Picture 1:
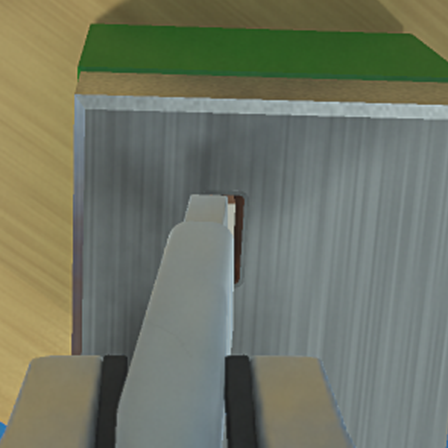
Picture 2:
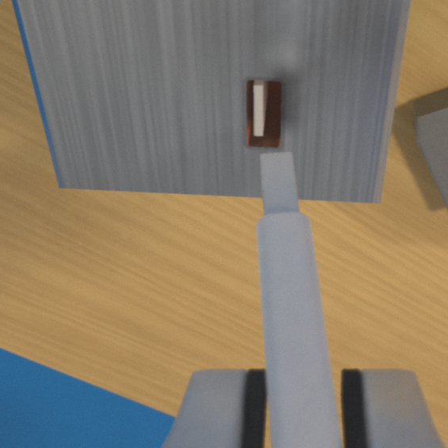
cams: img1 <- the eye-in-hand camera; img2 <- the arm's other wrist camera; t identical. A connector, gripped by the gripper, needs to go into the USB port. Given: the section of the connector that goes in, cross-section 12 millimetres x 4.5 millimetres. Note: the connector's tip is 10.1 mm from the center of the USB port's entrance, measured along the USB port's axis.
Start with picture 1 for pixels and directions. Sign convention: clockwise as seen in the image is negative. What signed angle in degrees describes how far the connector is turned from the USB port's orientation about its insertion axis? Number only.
2
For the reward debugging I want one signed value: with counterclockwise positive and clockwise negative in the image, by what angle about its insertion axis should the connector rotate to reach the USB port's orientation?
-2°
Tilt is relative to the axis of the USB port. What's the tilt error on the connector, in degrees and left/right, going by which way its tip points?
7° right
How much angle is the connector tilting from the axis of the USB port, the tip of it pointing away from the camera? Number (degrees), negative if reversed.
+4
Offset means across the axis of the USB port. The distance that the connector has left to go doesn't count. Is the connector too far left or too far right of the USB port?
left
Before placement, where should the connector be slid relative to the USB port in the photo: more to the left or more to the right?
It should be slid more to the right.
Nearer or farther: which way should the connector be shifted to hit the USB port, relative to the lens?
Farther
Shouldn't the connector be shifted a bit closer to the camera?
No
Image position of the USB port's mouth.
x=222, y=239
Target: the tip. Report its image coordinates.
x=208, y=241
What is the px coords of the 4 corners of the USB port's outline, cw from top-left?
x=204, y=194, x=244, y=195, x=239, y=284, x=200, y=283
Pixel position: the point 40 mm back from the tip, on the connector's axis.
x=174, y=429
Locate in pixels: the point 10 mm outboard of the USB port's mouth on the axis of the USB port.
x=228, y=274
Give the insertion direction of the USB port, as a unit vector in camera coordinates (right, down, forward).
[-0.03, -0.26, 0.96]
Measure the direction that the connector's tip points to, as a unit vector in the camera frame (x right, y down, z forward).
[0.10, -0.21, 0.97]
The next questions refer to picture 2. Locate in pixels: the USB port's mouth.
x=263, y=114
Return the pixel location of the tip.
x=277, y=181
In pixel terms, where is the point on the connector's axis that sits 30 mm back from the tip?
x=296, y=367
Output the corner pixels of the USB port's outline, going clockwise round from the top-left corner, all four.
x=246, y=79, x=281, y=81, x=280, y=147, x=247, y=146
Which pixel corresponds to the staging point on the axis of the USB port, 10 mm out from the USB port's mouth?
x=258, y=157
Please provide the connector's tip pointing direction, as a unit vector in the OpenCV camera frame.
[-0.10, -0.69, 0.71]
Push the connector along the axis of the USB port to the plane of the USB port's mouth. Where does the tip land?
x=280, y=137
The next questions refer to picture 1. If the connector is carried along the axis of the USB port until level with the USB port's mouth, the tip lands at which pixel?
x=203, y=209
